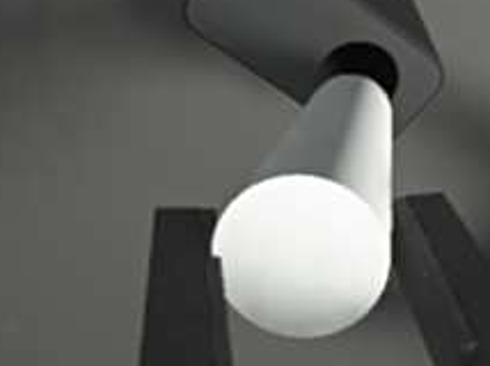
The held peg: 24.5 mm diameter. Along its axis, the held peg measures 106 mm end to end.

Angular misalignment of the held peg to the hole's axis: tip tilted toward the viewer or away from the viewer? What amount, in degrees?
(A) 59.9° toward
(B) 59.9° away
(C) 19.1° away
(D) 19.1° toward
C
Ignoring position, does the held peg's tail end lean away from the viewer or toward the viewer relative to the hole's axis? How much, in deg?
19.1° toward
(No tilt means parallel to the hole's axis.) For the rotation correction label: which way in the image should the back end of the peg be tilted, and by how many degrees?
Right, 4.2°
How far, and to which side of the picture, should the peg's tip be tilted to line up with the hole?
4.2° to the left
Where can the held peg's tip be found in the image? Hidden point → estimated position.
(349, 116)
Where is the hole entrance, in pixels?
(358, 79)
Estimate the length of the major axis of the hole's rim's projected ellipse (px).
83
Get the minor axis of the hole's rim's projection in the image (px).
75
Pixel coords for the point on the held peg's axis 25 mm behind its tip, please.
(343, 134)
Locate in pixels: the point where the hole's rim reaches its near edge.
(353, 41)
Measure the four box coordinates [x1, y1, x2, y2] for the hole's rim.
[316, 40, 399, 116]
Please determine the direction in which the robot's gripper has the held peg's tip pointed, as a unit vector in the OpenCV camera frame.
[0.31, -0.06, 0.95]
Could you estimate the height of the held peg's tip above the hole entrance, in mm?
25.8
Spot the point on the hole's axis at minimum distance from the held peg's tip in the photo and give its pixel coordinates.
(363, 117)
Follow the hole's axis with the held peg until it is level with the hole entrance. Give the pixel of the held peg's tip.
(345, 77)
